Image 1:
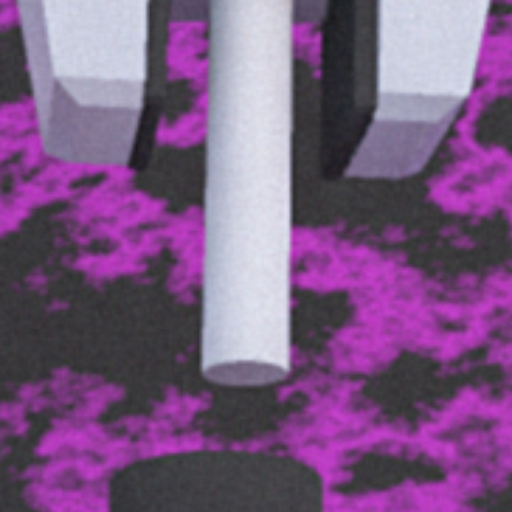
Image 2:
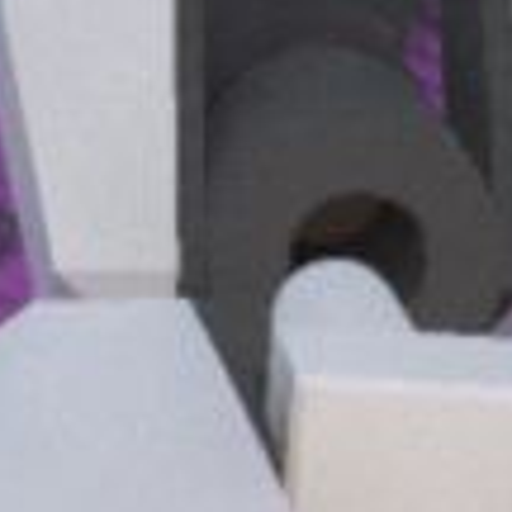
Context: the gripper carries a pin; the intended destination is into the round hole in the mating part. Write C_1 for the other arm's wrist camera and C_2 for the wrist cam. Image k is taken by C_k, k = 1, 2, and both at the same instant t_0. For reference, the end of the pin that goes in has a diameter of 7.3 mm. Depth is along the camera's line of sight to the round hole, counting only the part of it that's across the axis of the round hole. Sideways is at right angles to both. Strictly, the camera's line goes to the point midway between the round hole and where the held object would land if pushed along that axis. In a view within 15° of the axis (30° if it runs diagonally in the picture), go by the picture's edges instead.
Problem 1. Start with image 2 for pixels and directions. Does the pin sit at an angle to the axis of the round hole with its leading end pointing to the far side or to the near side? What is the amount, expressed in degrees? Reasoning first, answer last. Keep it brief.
Leading end at (334, 322)
30 mm back along its center line: (402, 454)
If it were straight, that would be at (404, 497)
The difference has a component of 40.0 px to the near side
At about 19.06 px/mm, that's 40.0 / 19.06 = 2.1 mm
Its back end leans asin(2.1 / 30) = 4° that way, so its leading end points to the far side
Answer: far side, 4 degrees
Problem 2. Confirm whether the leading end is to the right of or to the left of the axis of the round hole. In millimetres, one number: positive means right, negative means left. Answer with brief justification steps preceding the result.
Leading end at (334, 322), round hole at (358, 263)
Gap along the axis ≈ 10.5 mm
Pushed straight in, it lands at (314, 273)
Its miss has a component of 43.8 px left
Scale that way ≈ 16.46 px/mm
Offset = 43.8 / 16.46 = 2.7 mm
Answer: -2.7
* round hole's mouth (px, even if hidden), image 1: (215, 484)
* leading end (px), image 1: (244, 373)
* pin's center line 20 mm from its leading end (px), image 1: (248, 156)
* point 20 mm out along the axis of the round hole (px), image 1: (215, 267)
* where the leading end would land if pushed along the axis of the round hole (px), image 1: (245, 488)
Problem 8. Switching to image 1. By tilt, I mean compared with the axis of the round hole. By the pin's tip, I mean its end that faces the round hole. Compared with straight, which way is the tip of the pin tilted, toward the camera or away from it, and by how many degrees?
Away from the camera, 4°
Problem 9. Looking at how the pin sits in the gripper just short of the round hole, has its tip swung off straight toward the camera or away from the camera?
Its tip has swung 4° away from the camera.
